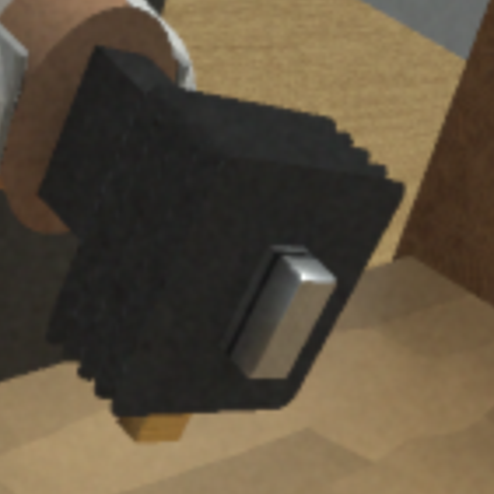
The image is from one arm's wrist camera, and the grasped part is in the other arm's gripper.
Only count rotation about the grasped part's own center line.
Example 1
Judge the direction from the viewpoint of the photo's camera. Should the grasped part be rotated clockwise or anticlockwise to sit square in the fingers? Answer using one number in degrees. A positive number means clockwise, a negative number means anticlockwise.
-7

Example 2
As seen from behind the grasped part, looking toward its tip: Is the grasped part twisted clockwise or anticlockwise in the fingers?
anticlockwise

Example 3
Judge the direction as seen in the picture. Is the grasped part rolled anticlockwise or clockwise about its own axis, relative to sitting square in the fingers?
clockwise
